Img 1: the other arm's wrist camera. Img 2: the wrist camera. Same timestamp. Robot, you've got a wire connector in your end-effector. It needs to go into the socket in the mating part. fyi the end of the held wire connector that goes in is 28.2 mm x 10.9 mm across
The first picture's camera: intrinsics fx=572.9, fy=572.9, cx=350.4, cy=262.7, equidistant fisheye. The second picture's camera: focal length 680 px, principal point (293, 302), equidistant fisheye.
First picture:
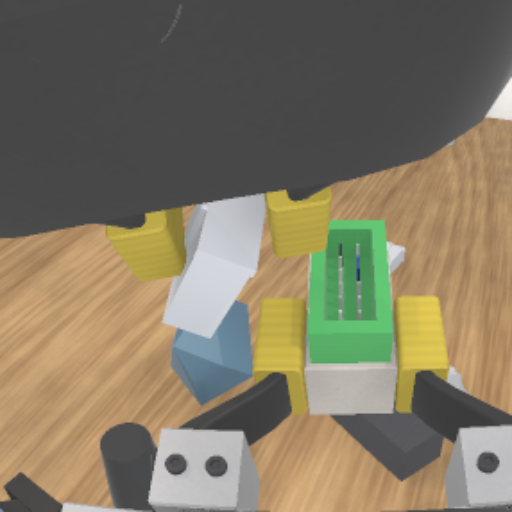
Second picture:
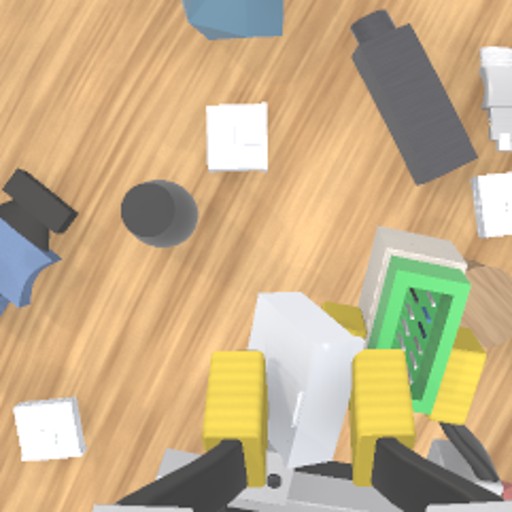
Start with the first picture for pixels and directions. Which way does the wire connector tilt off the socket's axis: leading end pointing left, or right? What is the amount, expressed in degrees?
29.2° left

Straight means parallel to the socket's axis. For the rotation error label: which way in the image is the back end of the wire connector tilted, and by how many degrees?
Right, 29.2°

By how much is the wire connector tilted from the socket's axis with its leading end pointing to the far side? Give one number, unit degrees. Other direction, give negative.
7.4

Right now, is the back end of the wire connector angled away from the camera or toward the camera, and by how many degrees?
Toward the camera, 7.4 degrees

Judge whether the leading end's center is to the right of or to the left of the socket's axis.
Left

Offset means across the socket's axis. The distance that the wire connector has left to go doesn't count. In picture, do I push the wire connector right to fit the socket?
Yes

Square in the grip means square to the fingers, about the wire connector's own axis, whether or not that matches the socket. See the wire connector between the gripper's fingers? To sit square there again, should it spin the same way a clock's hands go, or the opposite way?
It should spin the opposite way to a clock's hands, by 14.3°.
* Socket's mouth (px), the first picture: (349, 271)
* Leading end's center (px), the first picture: (196, 280)
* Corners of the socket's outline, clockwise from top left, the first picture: (326, 229), (371, 229), (376, 320), (323, 320)
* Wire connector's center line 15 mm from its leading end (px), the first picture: (219, 239)
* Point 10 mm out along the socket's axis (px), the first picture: (349, 240)
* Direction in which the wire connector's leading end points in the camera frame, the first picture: [-0.49, 0.59, 0.64]
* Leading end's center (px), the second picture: (268, 347)
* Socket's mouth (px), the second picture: (415, 346)
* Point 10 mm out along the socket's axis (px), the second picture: (421, 364)
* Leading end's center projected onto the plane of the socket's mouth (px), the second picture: (268, 341)
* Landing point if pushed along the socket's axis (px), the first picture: (200, 291)
